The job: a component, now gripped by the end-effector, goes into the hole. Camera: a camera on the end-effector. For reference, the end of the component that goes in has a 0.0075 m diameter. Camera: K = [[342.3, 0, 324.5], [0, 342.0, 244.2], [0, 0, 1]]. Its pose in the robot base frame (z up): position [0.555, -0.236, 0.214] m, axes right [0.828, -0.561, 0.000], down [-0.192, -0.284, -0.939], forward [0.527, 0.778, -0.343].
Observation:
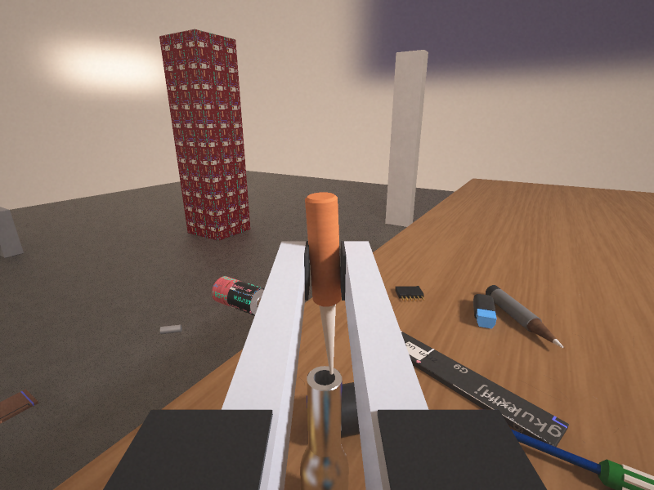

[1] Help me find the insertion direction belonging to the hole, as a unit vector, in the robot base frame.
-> [0.00, 0.00, -1.00]
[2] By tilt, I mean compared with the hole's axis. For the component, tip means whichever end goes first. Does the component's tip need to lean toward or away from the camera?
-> It needs to lean toward the camera.
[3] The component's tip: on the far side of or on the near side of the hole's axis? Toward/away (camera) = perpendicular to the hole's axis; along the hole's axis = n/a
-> Near side
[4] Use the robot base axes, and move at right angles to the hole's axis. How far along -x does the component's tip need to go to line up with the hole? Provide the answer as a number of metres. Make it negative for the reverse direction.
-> 0.002
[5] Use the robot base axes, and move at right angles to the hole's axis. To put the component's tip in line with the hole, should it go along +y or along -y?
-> +y
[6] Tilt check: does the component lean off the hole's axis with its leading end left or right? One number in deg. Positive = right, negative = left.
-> 3
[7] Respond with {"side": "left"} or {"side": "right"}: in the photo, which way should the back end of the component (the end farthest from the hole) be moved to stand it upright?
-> {"side": "right"}
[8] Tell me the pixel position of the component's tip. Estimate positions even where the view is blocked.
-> (331, 373)
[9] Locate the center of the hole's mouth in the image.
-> (324, 377)
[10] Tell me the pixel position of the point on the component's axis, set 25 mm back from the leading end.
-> (328, 330)
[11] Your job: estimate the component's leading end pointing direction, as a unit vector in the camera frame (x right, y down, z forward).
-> [0.05, 0.91, 0.40]
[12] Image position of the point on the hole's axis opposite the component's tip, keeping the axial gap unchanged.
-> (324, 370)
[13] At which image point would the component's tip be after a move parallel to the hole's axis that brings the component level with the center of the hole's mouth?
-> (331, 379)
